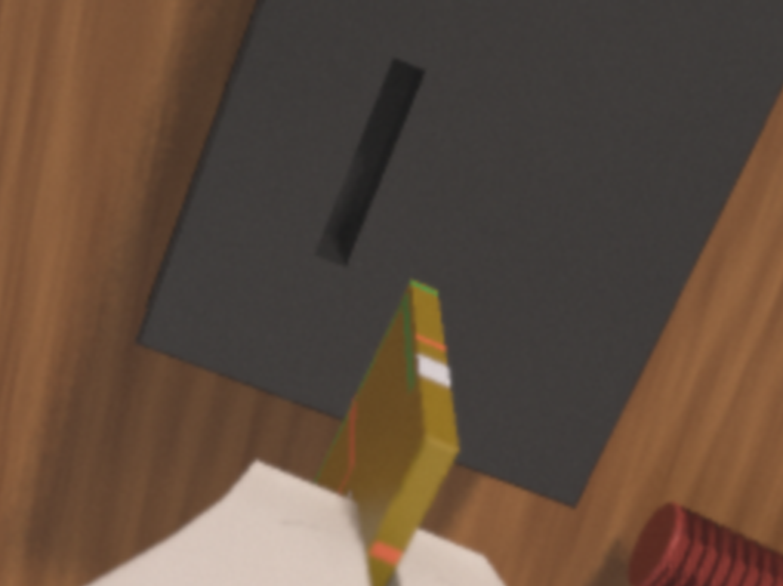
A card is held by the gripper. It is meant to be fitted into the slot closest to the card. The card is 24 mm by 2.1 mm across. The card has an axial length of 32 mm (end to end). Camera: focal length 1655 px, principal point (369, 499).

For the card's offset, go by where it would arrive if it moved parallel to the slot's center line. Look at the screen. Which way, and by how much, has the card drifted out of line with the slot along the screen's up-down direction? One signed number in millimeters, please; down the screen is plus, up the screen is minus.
+2 mm
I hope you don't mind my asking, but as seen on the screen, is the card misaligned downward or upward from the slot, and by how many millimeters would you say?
Downward, 2 mm
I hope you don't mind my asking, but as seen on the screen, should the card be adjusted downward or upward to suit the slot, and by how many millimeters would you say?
Upward, 2 mm
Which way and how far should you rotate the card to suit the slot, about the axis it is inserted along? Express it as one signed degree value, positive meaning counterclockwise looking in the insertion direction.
+3°
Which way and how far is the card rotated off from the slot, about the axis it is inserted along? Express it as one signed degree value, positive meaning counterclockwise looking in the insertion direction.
-3°
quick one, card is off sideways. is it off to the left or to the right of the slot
to the left
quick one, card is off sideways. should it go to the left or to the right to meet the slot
to the right
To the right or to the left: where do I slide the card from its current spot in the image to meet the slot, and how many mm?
To the right, 1 mm
